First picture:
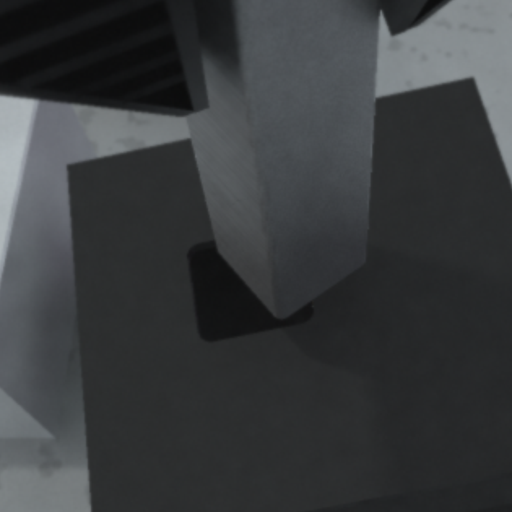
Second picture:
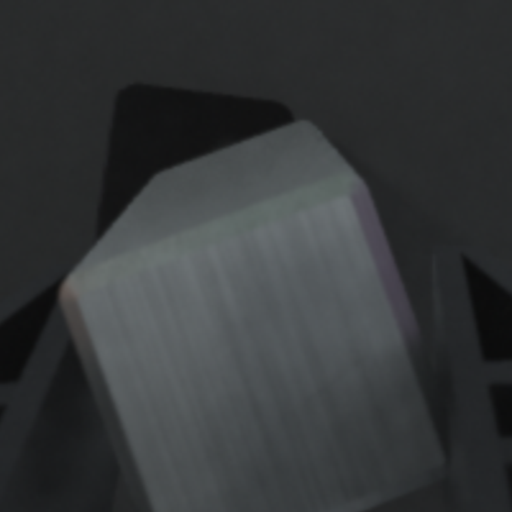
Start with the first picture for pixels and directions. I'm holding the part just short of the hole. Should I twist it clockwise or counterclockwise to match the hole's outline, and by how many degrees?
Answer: Clockwise, 27 degrees.

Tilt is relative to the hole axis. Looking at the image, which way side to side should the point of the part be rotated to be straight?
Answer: Right

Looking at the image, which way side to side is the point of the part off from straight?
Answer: Left

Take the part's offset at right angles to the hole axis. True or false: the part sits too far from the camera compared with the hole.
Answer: False

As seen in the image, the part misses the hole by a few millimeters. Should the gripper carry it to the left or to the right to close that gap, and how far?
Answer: To the left, 8.3 mm

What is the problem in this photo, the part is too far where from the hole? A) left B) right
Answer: B

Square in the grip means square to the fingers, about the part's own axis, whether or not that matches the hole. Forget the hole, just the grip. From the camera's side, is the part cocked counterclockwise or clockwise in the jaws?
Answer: counterclockwise
